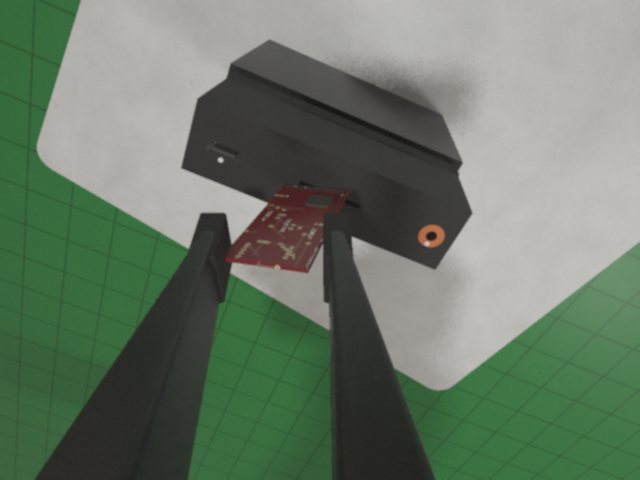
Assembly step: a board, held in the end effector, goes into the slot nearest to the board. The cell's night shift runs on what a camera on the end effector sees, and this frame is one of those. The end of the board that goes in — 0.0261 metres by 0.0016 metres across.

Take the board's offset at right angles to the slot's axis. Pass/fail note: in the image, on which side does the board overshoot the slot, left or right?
Left
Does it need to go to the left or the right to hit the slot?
right
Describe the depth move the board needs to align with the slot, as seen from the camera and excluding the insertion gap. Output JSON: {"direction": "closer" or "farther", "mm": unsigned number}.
{"direction": "farther", "mm": 1.9}
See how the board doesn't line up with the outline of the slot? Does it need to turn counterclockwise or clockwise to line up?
clockwise
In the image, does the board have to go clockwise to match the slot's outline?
Yes.
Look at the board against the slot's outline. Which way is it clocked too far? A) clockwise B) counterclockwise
B
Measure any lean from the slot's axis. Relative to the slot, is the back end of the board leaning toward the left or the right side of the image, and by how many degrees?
Toward the left side, 8 degrees
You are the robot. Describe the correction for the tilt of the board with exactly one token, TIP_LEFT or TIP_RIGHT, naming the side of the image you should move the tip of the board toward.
TIP_LEFT
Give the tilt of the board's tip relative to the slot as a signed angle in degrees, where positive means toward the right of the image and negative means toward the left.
+8°
